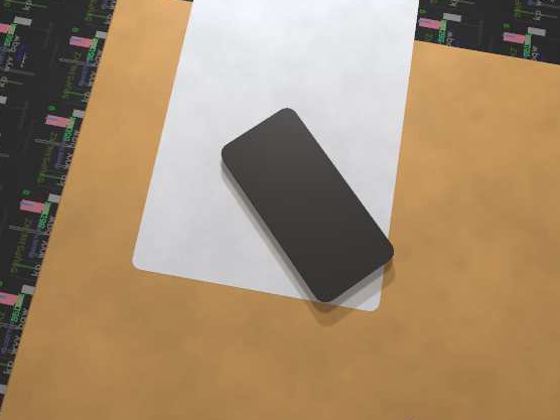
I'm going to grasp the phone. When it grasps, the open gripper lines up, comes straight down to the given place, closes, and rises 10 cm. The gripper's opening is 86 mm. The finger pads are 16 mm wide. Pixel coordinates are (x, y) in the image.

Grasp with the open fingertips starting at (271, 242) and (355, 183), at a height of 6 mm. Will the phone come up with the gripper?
Yes
